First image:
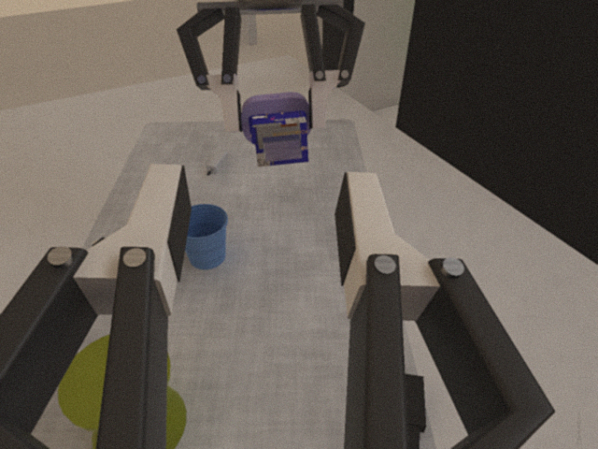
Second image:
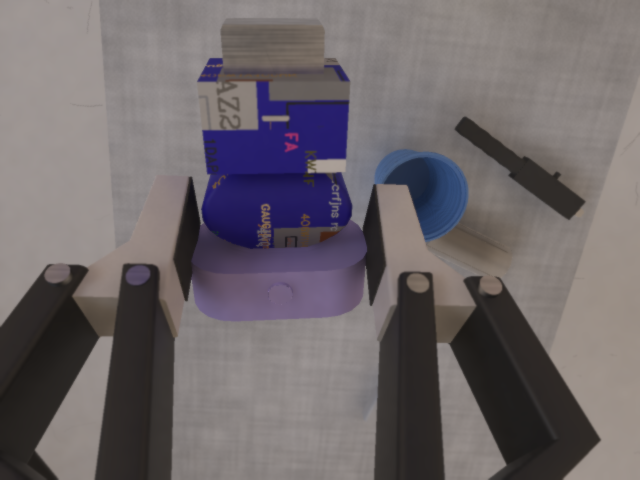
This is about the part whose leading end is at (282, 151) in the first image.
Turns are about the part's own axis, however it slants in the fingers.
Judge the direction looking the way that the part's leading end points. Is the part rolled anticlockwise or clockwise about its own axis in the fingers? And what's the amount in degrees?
3° clockwise
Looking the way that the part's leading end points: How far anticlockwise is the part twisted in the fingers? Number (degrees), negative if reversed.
-3
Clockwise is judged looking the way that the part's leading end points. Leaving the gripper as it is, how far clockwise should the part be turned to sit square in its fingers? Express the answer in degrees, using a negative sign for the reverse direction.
-3
